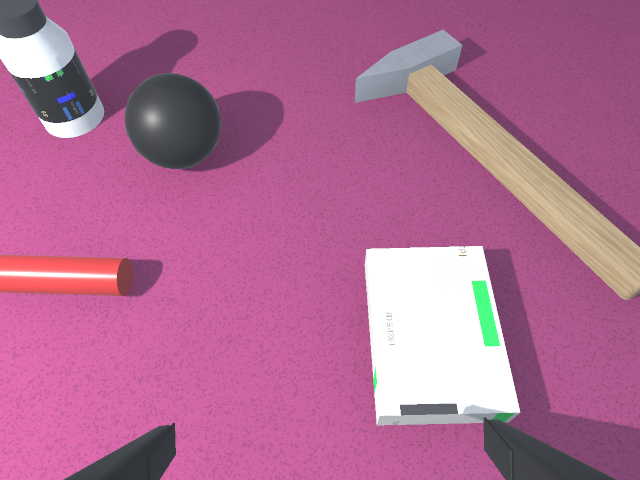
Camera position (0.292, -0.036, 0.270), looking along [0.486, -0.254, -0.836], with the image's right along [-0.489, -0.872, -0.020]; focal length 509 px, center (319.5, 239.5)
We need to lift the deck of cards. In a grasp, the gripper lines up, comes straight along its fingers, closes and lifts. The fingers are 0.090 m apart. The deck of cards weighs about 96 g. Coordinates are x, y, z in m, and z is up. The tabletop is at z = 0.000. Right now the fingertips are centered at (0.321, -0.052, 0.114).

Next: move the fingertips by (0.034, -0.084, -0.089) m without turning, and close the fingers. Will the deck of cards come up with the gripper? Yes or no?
No

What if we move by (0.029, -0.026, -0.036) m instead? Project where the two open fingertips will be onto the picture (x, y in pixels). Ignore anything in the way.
(236, 356) and (465, 351)

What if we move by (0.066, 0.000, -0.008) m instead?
(118, 281) and (362, 276)
